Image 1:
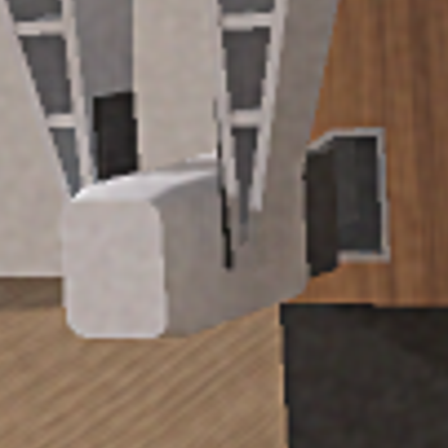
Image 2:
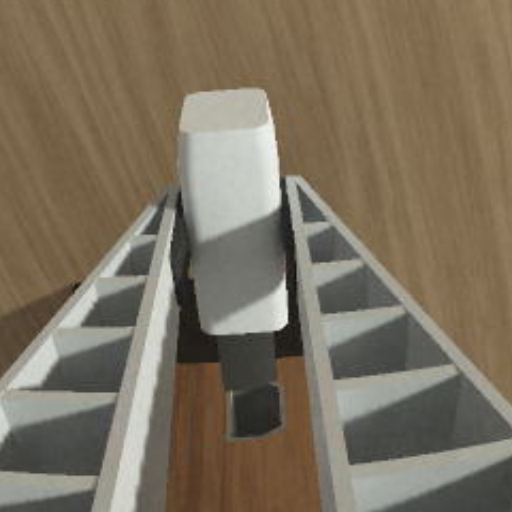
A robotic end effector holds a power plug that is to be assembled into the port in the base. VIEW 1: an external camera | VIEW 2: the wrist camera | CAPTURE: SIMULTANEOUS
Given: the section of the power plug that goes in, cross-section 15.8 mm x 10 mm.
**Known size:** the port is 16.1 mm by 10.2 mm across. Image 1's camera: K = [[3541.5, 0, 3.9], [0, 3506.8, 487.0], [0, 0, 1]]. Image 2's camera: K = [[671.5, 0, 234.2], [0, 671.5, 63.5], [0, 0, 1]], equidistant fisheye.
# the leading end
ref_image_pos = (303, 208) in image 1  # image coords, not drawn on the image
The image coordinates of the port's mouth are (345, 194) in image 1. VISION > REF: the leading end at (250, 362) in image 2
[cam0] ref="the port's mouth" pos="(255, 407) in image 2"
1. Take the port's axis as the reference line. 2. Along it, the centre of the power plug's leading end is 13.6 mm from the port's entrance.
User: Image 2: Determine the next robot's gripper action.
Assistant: It's lined up and straight, so slide it straight in.

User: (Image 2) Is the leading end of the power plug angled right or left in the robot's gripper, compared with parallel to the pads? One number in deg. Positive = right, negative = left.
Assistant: -0.2
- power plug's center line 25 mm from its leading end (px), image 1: (220, 235)
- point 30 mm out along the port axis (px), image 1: (249, 225)
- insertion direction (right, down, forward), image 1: [0.49, -0.20, 0.85]
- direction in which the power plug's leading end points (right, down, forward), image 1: [0.49, -0.20, 0.85]
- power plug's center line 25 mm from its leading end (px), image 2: (239, 261)
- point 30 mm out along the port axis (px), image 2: (243, 299)
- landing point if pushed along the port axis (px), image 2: (255, 407)
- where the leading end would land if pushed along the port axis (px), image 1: (345, 194)

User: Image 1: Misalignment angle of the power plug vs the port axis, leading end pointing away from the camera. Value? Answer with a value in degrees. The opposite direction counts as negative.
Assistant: -0.1
